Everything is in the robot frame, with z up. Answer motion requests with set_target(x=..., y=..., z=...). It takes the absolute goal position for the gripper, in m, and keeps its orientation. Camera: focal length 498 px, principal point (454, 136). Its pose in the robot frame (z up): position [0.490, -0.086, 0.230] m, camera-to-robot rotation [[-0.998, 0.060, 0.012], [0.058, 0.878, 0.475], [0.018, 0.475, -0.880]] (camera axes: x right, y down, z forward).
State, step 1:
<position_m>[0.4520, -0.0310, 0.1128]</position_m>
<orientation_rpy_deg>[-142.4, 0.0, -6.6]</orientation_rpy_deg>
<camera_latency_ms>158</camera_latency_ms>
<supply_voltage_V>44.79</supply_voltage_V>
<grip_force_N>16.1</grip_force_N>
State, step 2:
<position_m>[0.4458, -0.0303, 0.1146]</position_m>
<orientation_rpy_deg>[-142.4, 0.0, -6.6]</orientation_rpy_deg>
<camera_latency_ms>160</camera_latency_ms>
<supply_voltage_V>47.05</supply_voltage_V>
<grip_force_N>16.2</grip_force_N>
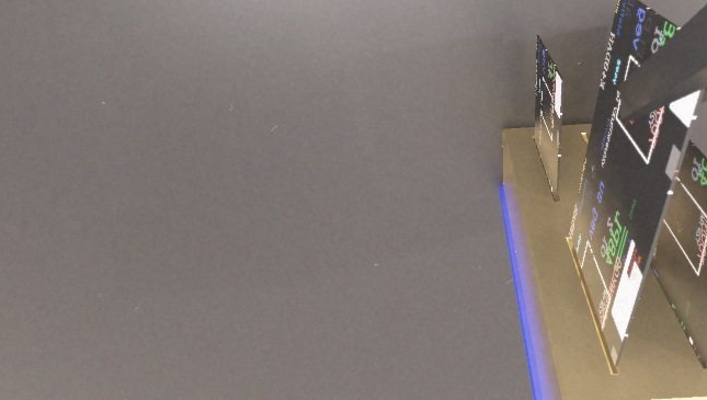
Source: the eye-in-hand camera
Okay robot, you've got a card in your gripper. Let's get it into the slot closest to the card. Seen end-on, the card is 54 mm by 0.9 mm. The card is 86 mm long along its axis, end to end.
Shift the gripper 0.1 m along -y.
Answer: set_target(x=0.4458, y=-0.1303, z=0.1146)
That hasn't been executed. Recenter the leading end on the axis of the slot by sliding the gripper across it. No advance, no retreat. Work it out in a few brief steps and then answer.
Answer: Now at [0.4458, -0.0303, 0.1146]
Move by [0.0001, 0.0000, 0.0000]
x: 0.4458 + 0.0001 = 0.4459
y: -0.0303 + 0.0000 = -0.0303
z: 0.1146 + 0.0000 = 0.1146
Answer: set_target(x=0.4459, y=-0.0303, z=0.1146)
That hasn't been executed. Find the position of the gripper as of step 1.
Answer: [0.4520, -0.0310, 0.1128]
